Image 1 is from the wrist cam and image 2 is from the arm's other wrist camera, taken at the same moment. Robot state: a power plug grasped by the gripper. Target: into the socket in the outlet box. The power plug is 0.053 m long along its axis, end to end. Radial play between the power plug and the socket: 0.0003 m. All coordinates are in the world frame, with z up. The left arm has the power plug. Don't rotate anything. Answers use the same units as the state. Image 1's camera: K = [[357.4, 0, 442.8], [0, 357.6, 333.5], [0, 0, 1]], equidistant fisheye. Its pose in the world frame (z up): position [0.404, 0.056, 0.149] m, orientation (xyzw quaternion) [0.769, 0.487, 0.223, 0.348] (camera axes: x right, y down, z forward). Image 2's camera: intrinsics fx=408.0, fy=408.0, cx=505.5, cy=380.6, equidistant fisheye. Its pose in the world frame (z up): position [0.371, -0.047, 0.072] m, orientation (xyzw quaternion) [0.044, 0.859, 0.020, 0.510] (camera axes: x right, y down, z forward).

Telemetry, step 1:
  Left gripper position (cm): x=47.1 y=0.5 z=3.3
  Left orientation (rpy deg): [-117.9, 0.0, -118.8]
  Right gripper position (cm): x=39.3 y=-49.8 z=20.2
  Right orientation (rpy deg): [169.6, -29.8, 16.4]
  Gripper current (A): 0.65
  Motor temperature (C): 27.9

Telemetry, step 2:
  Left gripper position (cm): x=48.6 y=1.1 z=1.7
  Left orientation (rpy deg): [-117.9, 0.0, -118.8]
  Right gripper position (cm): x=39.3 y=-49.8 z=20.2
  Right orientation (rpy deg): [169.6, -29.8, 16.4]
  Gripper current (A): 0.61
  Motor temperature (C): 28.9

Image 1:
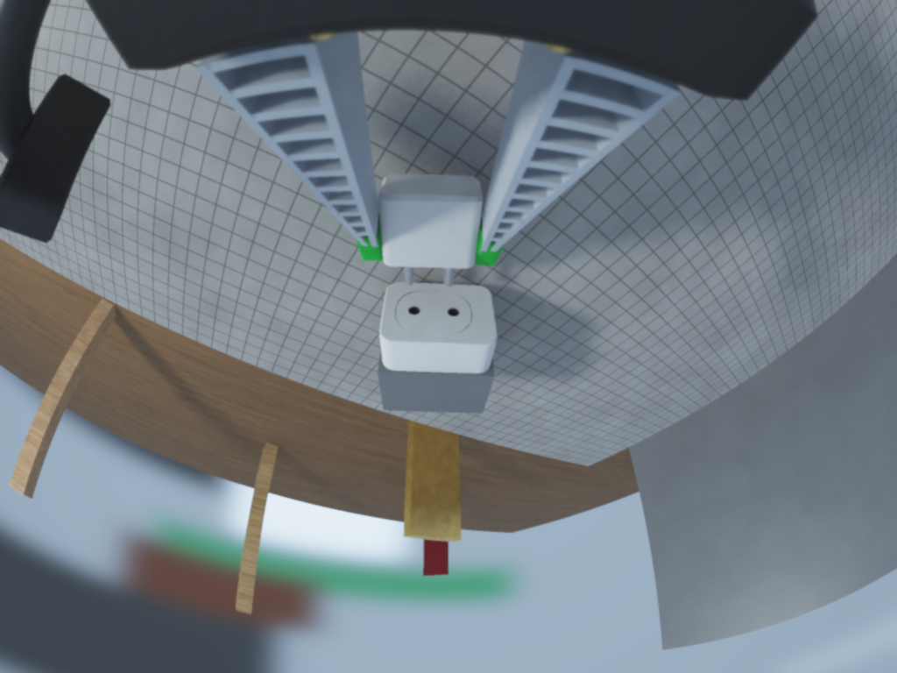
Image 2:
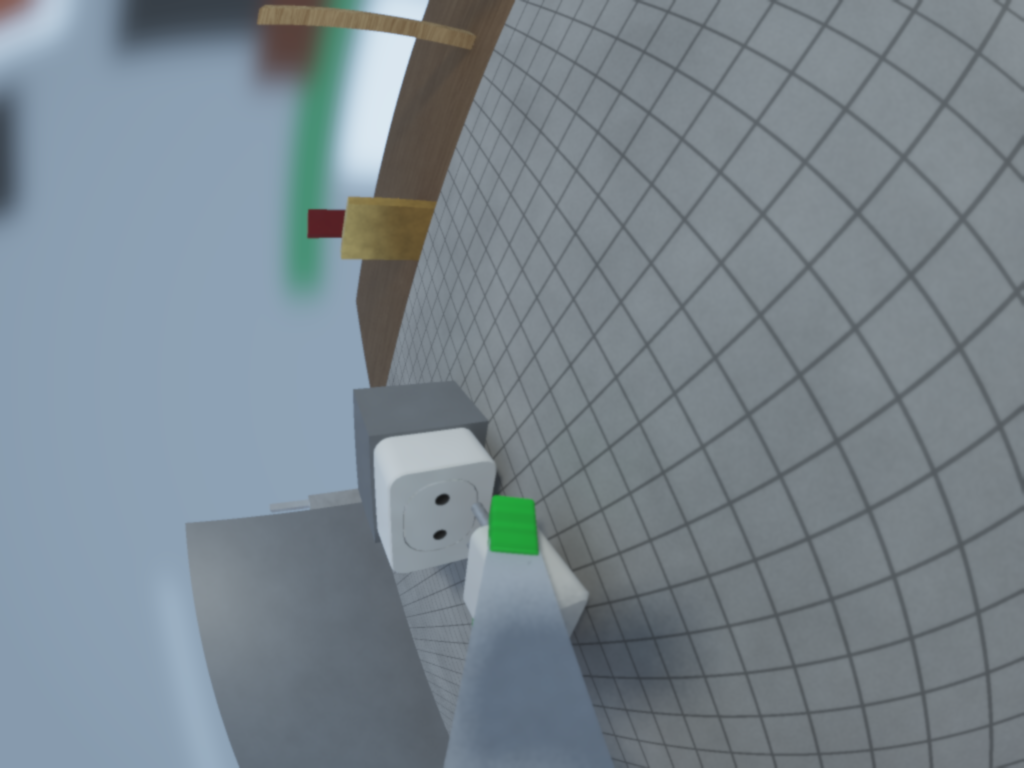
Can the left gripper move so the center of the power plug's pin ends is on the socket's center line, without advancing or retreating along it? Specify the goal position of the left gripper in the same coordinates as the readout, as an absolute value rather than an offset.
x=48.7 y=1.4 z=2.6
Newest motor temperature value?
28.9 C
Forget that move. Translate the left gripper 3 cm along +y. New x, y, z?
x=48.6 y=4.1 z=1.7
